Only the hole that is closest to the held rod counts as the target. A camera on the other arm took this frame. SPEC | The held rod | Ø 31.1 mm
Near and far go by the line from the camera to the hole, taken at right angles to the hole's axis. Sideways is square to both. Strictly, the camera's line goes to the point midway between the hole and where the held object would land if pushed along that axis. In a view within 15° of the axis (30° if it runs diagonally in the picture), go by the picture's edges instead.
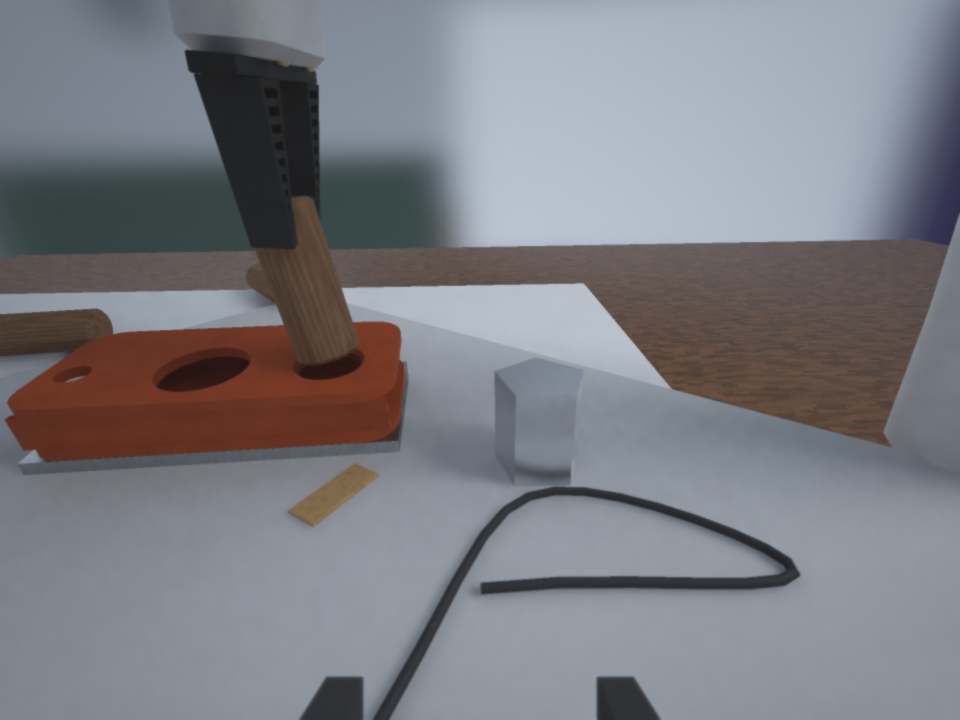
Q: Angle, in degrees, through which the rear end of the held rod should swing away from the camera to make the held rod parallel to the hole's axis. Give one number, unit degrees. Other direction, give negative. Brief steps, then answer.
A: If it were straight, the held rod would be seen about 63° from end-on
It's seen about 75° from end-on
Its rear end leans 75 - 63 = 12° farther from the camera, so its leading end points closer to the camera
So: -12
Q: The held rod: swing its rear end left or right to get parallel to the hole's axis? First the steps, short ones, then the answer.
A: Leading end at [330, 354]
50 mm back along its center line: [295, 256]
If it were straight, that would be at [311, 257]
The difference has a component of 16.3 px left
At about 2.3 px/mm, that's 16.3 / 2.3 = 7.1 mm
Its rear end leans asin(7.1 / 50) = 8° that way, so its leading end points right
So: Right
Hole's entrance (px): [329, 361]
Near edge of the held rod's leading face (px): [330, 361]
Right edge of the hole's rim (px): [360, 356]
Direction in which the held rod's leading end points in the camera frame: [0.21, 0.91, 0.36]
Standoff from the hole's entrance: 4.4 mm
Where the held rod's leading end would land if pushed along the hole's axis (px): [331, 361]
